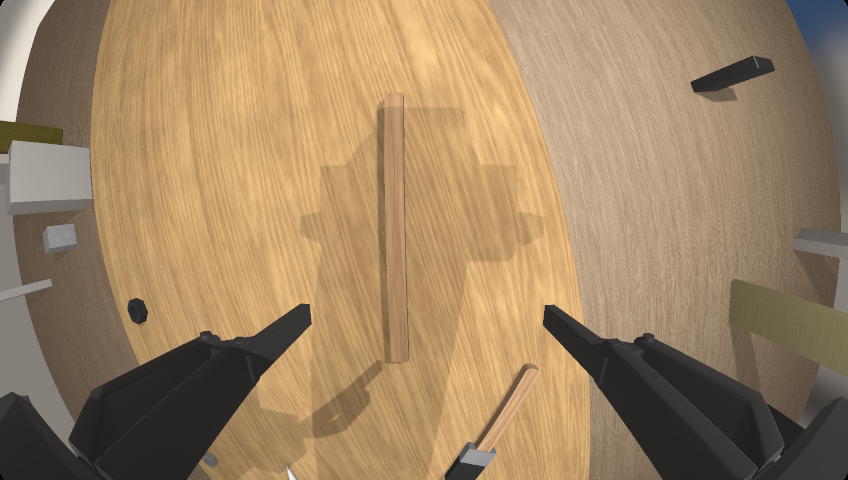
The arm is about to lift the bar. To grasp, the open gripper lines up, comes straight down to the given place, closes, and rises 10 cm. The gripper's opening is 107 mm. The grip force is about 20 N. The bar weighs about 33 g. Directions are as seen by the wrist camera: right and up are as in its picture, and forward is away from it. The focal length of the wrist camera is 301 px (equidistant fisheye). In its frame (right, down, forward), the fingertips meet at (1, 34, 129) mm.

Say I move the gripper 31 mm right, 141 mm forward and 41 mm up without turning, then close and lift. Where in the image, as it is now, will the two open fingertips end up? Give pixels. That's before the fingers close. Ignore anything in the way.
(401, 232) and (517, 233)

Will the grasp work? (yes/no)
no
